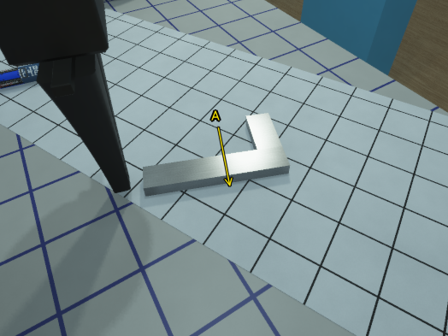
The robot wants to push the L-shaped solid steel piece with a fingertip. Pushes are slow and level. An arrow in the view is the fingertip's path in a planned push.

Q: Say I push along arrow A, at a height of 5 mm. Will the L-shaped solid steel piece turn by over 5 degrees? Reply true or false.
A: true
